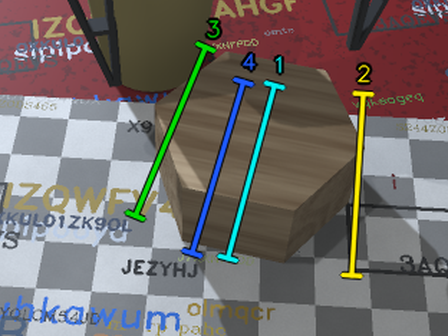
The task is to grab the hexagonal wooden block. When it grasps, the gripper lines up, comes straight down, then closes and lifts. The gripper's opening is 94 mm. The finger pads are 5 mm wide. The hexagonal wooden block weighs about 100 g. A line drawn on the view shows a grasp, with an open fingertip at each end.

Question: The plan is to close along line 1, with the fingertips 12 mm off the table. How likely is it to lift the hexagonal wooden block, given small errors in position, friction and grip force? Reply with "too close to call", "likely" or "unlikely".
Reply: likely
